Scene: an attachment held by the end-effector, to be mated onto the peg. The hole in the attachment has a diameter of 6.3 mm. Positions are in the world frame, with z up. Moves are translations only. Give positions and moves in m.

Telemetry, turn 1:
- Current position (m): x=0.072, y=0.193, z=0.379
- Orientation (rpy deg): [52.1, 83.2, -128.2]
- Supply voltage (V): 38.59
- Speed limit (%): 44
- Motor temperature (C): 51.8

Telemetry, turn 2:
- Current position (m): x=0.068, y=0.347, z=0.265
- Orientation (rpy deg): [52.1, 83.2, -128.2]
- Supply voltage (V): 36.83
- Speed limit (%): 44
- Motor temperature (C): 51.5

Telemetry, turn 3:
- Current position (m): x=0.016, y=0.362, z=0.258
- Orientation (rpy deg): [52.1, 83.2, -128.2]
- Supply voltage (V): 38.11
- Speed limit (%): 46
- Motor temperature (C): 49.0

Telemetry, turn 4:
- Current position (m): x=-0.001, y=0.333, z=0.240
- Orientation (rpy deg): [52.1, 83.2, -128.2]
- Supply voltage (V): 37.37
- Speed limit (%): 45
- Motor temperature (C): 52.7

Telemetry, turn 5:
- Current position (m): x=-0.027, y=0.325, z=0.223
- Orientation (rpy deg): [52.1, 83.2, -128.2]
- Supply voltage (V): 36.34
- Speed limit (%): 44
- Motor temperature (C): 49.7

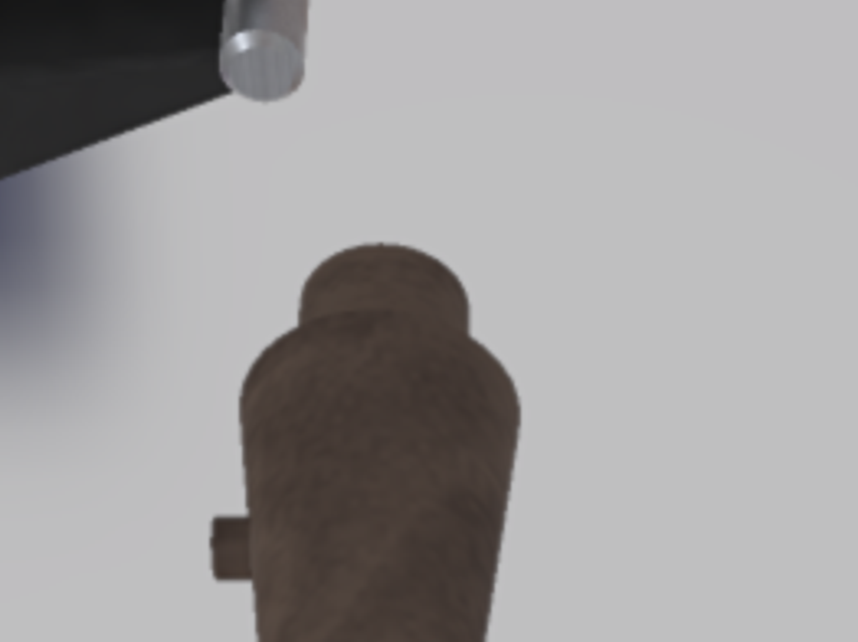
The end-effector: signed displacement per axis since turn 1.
x=-0.099, y=0.132, z=-0.156
